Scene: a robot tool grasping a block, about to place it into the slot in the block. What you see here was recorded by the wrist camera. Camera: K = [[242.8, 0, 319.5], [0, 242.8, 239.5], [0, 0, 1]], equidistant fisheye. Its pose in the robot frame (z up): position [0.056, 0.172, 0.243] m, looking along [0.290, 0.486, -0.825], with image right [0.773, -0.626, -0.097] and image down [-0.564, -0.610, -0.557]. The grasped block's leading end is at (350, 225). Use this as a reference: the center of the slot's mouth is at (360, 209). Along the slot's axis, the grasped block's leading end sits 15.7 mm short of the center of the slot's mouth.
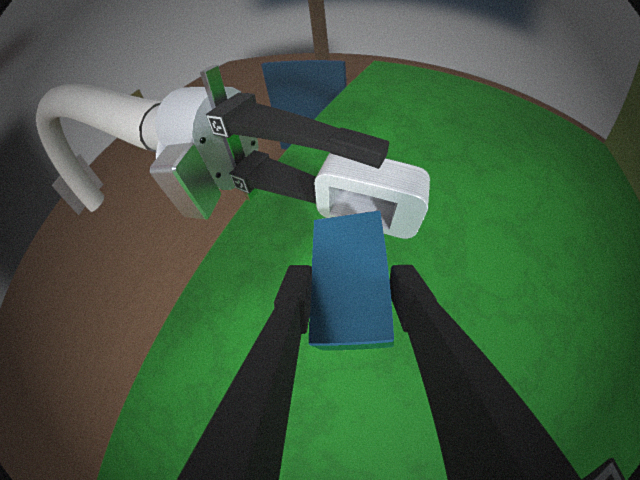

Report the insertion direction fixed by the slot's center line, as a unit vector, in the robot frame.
[0.86, 0.52, 0.01]
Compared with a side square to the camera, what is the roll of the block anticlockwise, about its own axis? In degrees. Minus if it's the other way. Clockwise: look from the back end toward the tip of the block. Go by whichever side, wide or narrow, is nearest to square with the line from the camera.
9
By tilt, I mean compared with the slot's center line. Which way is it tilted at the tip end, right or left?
left
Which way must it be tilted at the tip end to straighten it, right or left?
right
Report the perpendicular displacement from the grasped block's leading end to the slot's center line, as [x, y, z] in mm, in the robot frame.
[0.9, -1.3, -5.2]
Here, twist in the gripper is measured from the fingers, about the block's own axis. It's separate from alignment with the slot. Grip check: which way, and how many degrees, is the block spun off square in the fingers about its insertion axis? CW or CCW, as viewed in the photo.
CCW 14°
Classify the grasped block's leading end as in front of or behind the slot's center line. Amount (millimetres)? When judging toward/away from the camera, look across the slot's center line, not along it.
4.8 mm in front
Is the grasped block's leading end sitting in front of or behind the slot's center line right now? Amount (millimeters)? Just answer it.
4.8 mm in front
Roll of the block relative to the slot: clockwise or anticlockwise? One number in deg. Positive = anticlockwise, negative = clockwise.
14
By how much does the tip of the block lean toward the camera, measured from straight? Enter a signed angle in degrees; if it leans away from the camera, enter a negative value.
-3°
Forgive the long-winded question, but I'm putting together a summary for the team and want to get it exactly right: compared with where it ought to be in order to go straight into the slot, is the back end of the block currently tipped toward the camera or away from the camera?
Toward
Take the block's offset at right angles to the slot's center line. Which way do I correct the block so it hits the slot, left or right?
right
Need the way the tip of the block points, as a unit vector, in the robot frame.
[0.65, 0.76, 0.03]
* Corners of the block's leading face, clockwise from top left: (316, 219), (378, 210), (381, 230), (325, 238)
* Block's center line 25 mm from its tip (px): (352, 272)
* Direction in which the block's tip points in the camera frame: [0.03, -0.84, 0.54]
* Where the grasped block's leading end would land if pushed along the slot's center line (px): (358, 201)
